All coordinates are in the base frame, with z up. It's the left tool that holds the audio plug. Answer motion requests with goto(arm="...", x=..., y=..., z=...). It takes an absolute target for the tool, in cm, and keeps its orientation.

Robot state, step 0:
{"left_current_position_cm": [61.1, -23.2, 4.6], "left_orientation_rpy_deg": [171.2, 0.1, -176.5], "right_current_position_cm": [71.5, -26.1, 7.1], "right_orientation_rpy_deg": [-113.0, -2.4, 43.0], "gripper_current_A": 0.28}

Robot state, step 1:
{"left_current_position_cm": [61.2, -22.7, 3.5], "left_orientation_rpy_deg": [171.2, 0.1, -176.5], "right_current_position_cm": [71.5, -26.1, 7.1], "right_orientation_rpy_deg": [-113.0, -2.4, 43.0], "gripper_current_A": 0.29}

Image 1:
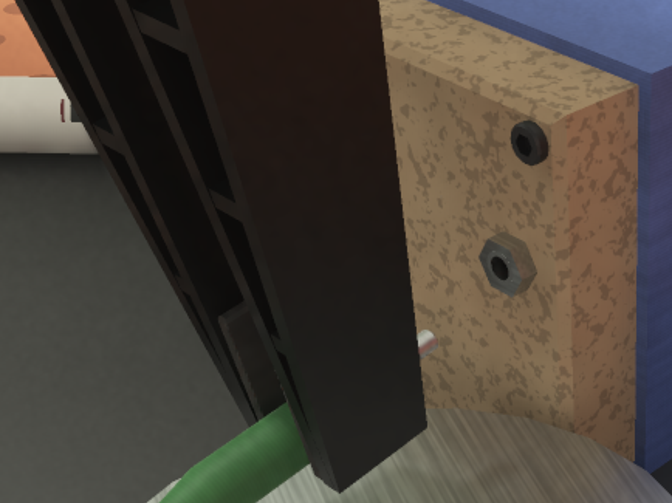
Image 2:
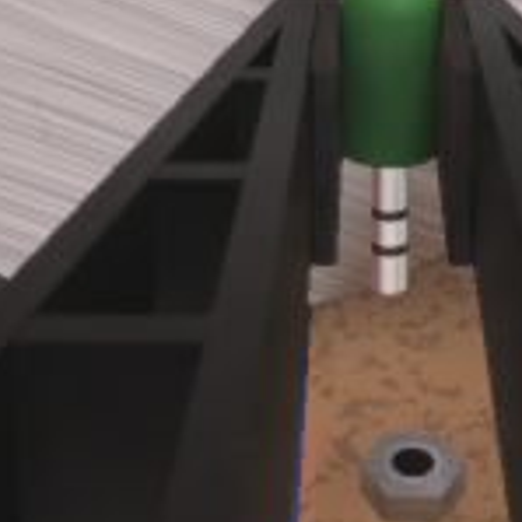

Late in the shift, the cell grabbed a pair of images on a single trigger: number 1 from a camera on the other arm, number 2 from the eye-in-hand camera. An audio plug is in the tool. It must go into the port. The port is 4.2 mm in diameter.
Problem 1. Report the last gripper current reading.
0.29 A
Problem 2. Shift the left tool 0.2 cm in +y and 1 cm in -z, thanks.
goto(arm="left", x=61.2, y=-22.5, z=2.5)
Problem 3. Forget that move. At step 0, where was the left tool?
[61.1, -23.2, 4.6]
